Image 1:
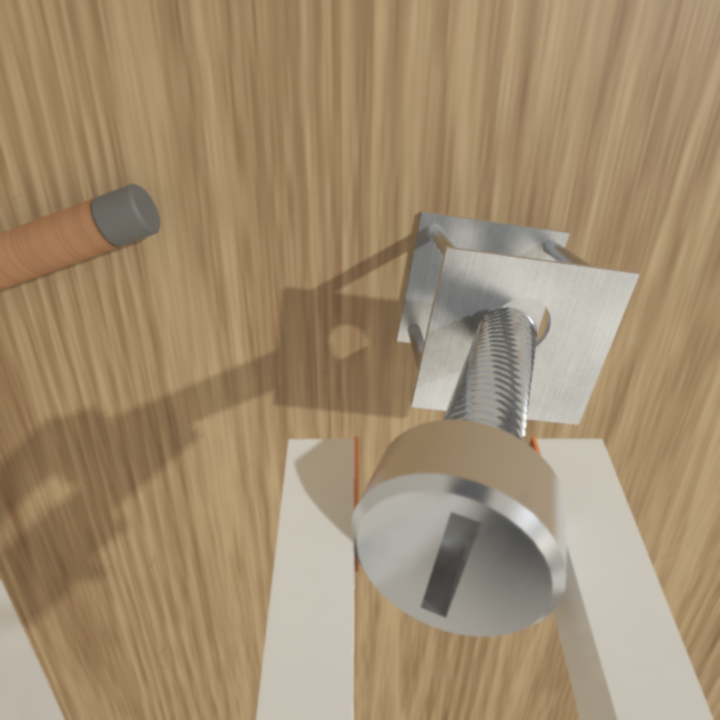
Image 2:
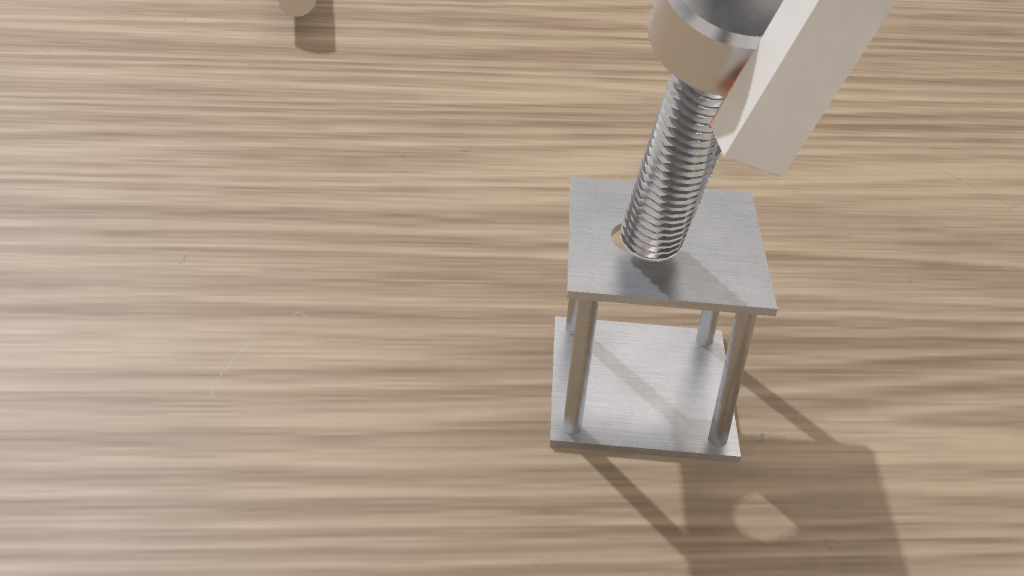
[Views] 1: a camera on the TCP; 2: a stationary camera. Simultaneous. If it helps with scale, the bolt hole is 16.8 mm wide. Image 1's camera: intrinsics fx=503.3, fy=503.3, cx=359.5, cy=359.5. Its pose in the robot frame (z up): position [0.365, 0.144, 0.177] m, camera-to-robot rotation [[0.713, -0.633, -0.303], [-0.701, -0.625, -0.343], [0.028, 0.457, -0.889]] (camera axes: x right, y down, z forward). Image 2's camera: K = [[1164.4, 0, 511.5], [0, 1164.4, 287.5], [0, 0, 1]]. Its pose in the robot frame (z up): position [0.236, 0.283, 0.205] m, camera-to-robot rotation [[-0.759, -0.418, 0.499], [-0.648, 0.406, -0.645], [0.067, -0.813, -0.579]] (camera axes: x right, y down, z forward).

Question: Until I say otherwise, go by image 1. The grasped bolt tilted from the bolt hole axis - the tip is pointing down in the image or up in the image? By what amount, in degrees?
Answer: 1° up
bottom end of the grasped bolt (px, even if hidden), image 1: [506, 332]
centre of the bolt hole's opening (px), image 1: [520, 326]
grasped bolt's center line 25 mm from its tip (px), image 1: [496, 376]
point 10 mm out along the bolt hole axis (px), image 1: [532, 341]
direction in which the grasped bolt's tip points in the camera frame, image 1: [0.34, -0.45, 0.83]
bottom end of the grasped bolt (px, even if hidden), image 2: [651, 236]
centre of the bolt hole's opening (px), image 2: [644, 238]
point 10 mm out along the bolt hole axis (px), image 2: [649, 204]
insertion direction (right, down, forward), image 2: [-0.07, 0.81, 0.58]
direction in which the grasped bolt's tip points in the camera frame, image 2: [-0.11, 0.54, 0.83]
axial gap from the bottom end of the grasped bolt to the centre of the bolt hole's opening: 3.7 mm
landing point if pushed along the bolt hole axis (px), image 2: [648, 249]
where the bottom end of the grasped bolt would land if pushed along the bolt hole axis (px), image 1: [503, 327]
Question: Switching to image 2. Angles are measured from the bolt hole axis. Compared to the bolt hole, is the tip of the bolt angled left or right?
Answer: Left.
